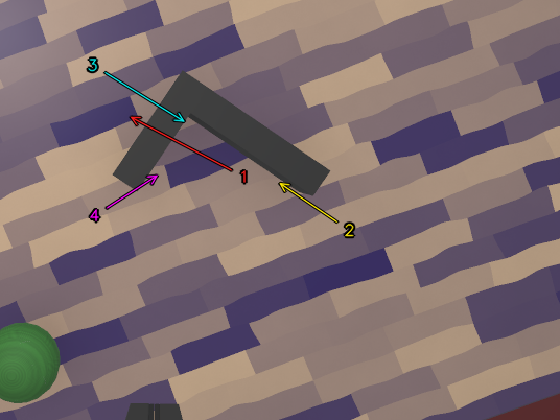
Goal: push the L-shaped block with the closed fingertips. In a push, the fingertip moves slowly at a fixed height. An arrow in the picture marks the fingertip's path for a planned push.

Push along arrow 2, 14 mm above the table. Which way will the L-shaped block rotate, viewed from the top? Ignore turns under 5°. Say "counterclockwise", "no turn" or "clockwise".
no turn

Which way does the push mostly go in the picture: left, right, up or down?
left

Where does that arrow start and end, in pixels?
From (337, 221) to (280, 183)
